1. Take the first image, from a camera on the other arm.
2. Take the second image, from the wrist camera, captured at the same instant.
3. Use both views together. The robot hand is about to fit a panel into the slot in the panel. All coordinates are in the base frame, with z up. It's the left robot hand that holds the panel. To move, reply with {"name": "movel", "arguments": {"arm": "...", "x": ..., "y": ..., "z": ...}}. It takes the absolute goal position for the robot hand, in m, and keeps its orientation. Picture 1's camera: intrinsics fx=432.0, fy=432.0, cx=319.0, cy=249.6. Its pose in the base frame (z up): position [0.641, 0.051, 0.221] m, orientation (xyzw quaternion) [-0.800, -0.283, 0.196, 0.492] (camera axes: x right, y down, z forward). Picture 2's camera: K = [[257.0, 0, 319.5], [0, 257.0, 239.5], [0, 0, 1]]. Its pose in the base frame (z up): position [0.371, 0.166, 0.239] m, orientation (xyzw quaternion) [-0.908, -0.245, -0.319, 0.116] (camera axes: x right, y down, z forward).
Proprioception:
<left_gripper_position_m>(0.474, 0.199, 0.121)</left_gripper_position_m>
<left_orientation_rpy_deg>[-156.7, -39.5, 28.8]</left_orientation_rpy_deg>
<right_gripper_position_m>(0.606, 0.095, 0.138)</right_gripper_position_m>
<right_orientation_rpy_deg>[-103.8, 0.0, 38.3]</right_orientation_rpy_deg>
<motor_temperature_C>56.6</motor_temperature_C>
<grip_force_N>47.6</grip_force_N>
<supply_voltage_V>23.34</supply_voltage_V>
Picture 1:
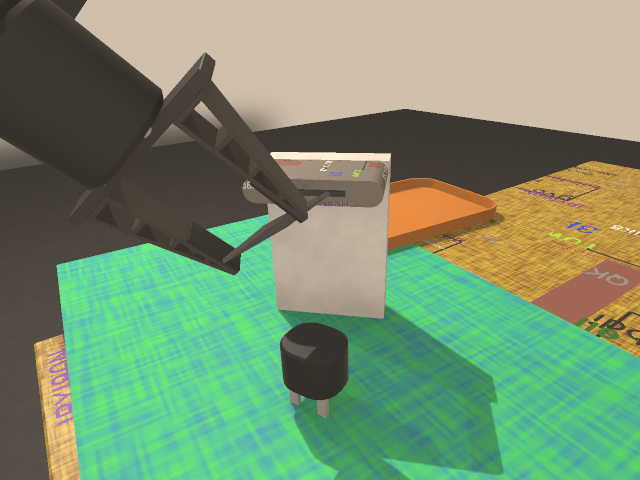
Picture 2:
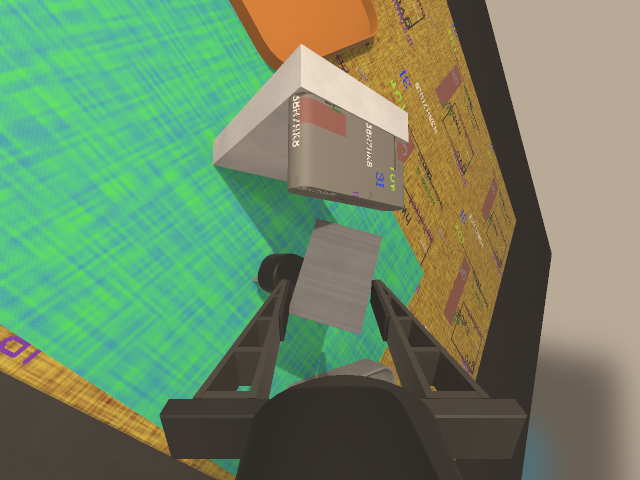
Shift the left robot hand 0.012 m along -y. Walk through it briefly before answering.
Now at (0.474, 0.199, 0.121)
Move by (0.000, -0.012, 0.000)
x: 0.474 + 0.000 = 0.474
y: 0.199 - 0.012 = 0.187
z: 0.121 + 0.000 = 0.121
=> {"name": "movel", "arguments": {"arm": "left", "x": 0.474, "y": 0.187, "z": 0.121}}
